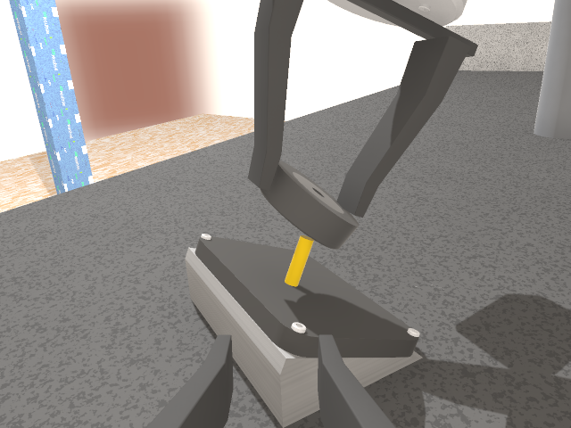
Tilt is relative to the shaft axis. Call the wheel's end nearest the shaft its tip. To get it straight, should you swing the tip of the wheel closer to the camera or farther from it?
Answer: closer

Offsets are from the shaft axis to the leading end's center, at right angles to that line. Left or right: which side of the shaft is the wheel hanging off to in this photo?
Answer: left

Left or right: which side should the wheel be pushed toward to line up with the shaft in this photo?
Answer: right

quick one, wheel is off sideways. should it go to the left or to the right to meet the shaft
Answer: to the right

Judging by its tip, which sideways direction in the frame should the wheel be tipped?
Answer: Right

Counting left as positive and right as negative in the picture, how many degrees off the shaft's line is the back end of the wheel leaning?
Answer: -19°

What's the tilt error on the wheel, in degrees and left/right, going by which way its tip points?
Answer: 19° left
